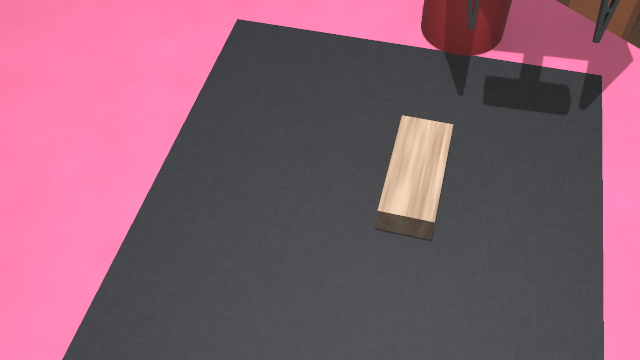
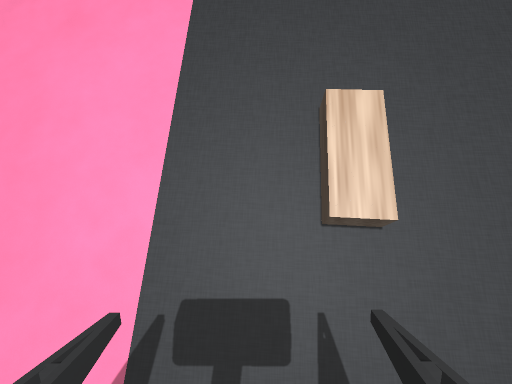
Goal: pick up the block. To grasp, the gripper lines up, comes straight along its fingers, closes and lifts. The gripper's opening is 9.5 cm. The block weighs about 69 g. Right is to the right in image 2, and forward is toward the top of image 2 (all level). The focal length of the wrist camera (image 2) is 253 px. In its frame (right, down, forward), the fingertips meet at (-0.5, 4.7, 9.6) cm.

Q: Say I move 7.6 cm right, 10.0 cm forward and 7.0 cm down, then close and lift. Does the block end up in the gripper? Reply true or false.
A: true

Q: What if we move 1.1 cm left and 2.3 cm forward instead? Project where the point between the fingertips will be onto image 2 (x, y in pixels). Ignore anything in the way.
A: (218, 254)

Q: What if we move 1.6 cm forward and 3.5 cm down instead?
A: (249, 272)
